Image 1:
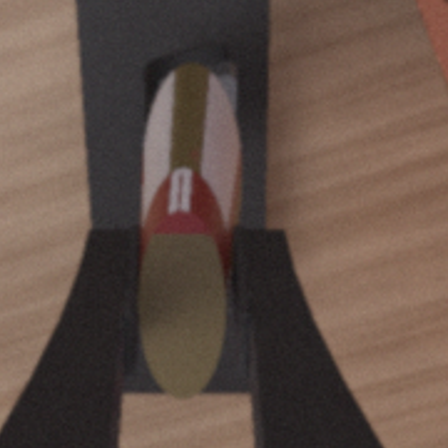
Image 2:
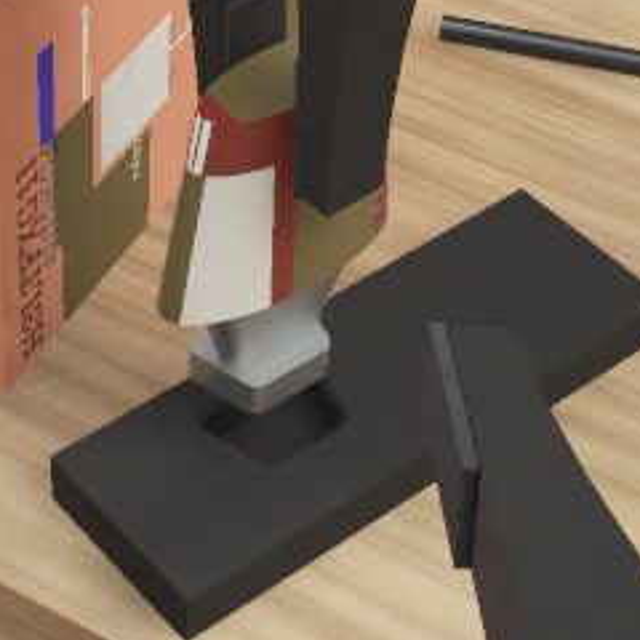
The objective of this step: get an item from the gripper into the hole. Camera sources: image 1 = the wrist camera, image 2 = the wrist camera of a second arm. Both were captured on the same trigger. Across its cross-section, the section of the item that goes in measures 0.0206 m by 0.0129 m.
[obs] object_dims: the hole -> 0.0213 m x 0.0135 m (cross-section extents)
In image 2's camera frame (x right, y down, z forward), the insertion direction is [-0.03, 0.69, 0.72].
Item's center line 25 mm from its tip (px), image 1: [192, 174]
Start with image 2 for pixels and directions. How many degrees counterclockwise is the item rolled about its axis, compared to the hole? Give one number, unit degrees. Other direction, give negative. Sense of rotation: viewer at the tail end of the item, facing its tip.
-1
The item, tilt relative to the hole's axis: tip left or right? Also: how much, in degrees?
0 degrees
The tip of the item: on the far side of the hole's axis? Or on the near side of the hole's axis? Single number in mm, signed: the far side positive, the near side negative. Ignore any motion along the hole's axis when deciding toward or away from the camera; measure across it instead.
0.2
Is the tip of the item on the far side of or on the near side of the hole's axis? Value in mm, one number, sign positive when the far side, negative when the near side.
0.2
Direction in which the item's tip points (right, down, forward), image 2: [-0.03, 0.68, 0.74]
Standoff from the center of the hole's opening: 5.8 mm
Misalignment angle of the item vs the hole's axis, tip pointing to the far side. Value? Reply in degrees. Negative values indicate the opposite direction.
1
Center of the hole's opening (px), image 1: [186, 102]
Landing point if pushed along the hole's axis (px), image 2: [260, 412]
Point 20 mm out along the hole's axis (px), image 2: [289, 325]
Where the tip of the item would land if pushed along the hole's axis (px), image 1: [199, 91]
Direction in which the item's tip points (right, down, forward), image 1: [0.04, -0.51, 0.86]
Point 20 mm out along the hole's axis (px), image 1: [183, 155]
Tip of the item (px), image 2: [263, 386]
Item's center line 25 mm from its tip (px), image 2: [273, 271]
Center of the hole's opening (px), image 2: [280, 415]
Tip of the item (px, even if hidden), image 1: [198, 106]
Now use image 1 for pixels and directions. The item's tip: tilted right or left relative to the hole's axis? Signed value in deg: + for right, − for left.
1
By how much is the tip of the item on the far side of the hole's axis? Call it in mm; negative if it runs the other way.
-2.2
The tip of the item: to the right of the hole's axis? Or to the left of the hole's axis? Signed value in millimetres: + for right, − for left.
2.1
